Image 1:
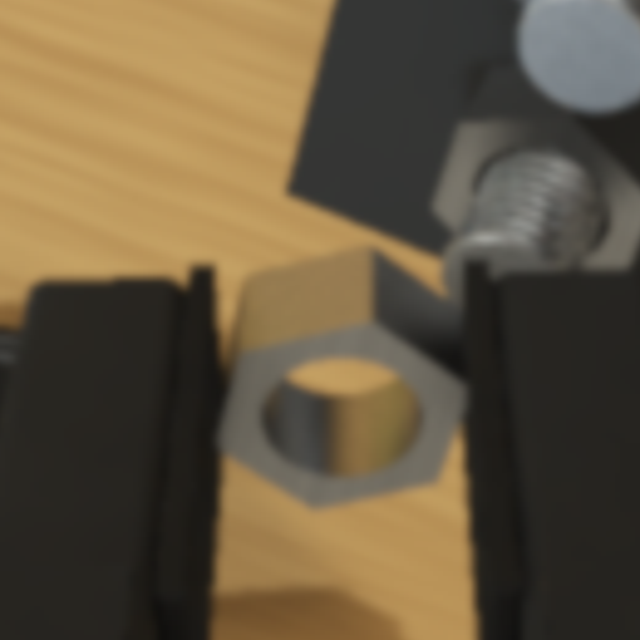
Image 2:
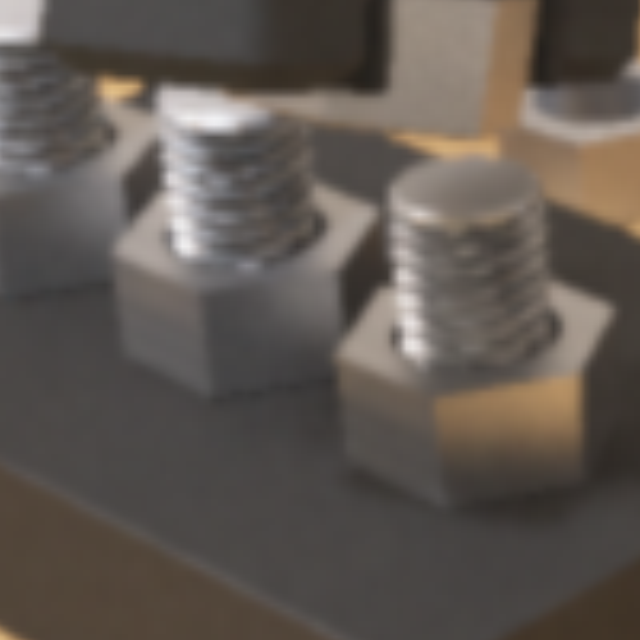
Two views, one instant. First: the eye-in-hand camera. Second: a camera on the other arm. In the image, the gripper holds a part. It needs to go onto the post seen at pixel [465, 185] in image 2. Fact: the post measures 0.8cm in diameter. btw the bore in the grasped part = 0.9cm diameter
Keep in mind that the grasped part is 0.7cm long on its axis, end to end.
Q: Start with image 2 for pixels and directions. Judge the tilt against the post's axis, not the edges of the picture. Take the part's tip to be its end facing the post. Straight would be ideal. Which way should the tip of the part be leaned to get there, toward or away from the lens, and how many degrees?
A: Away from the lens, 17°

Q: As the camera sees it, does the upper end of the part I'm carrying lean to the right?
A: Yes

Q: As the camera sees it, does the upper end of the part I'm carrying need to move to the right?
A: No

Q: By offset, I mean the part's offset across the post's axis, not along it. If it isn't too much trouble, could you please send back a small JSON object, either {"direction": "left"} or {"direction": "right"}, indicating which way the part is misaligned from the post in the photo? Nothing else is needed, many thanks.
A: {"direction": "left"}

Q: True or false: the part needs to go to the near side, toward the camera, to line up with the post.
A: False

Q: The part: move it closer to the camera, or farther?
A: Farther

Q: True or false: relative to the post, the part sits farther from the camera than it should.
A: False
